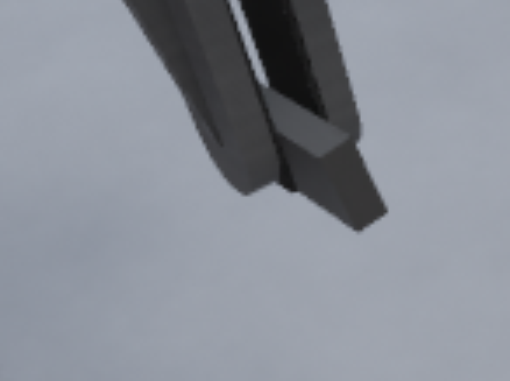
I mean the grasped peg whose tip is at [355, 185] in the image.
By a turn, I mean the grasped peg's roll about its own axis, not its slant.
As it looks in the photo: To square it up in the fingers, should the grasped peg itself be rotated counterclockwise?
no
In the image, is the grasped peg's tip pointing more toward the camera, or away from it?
toward
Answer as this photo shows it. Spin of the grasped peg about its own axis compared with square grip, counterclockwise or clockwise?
counterclockwise
